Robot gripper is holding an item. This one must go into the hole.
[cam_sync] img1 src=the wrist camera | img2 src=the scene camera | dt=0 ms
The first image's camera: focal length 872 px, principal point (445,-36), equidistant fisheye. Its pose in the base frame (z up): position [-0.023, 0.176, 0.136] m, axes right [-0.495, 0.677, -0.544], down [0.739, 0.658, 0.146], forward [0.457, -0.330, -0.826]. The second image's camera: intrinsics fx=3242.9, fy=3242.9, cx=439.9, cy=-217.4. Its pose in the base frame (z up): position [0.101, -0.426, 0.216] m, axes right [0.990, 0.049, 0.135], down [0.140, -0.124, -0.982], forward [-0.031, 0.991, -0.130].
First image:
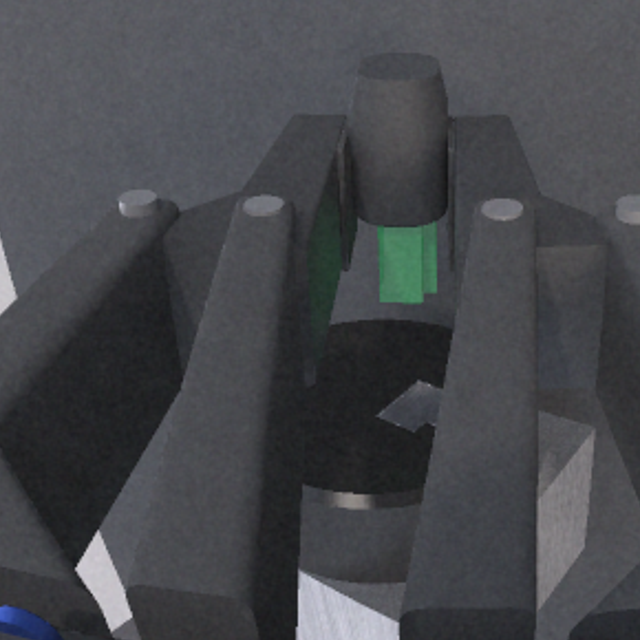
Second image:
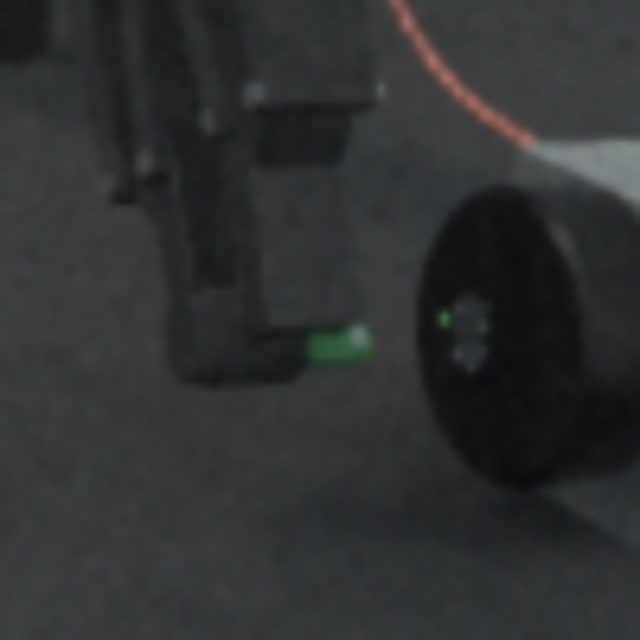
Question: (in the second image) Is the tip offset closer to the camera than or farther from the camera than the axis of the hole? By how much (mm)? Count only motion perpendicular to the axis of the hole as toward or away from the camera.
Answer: closer, 0.8 mm
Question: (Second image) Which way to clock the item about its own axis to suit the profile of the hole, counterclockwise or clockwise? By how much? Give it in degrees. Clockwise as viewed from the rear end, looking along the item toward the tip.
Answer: clockwise, 33°
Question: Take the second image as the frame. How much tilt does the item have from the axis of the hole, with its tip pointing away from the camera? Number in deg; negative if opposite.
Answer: -1
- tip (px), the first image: (402,285)
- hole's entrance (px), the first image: (416,405)
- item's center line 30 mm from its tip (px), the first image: (399,114)
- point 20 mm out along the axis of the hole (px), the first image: (412,313)
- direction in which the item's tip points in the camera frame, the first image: [0.00, 0.98, 0.17]
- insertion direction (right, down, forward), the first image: [0.02, 0.99, 0.16]
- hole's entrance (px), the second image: (471,331)
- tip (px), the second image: (357,329)
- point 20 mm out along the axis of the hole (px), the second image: (386,338)
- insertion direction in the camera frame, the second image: [0.81, 0.04, 0.58]
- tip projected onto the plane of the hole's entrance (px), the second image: (473,320)
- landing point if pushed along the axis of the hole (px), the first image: (409,411)
